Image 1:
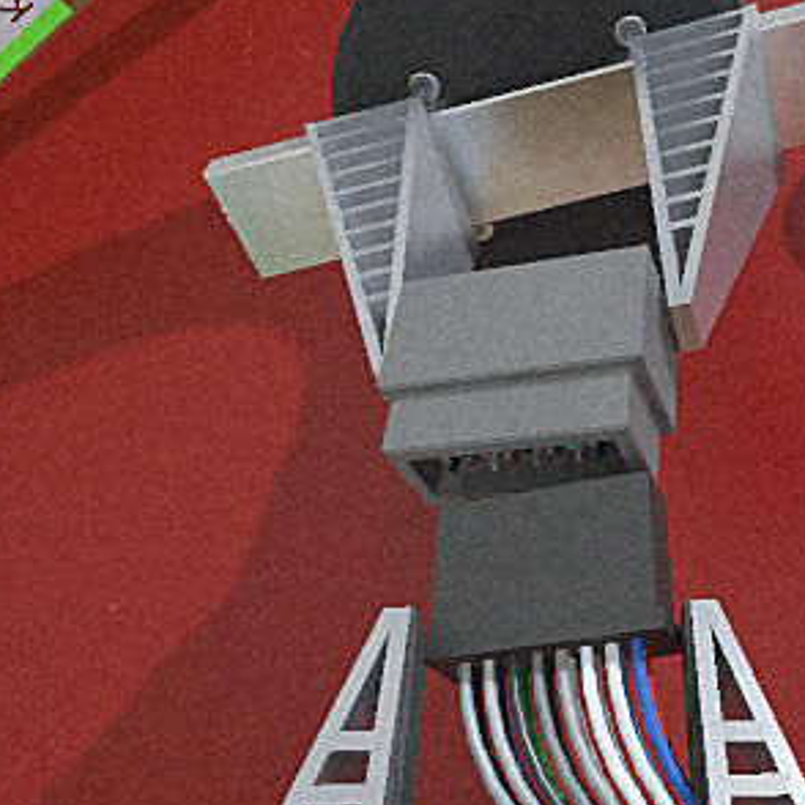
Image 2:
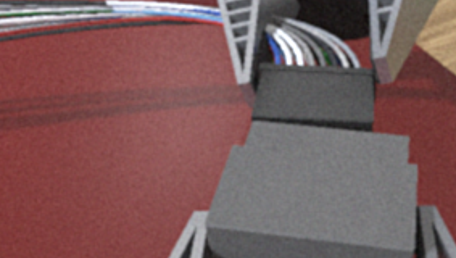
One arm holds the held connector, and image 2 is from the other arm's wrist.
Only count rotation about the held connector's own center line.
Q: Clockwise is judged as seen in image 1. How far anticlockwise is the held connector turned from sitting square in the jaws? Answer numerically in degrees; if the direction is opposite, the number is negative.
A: +17

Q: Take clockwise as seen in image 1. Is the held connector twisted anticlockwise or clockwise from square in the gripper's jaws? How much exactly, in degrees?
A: 17 degrees anticlockwise

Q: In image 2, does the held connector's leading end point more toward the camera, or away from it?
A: Toward
